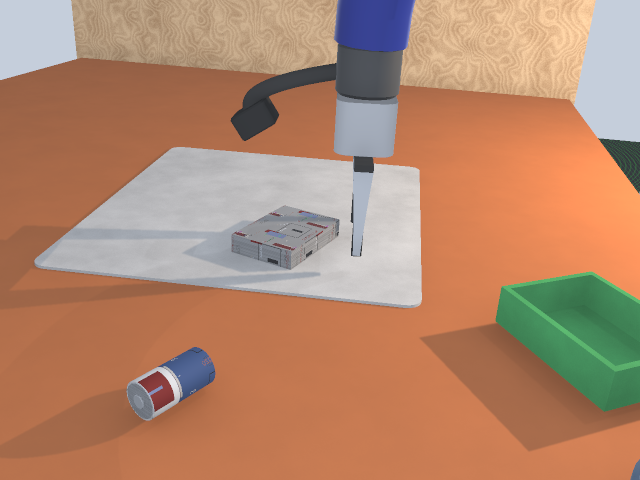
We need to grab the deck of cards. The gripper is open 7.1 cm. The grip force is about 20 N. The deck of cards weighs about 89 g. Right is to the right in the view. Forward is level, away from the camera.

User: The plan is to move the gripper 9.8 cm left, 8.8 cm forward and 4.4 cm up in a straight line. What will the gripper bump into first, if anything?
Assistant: Nothing
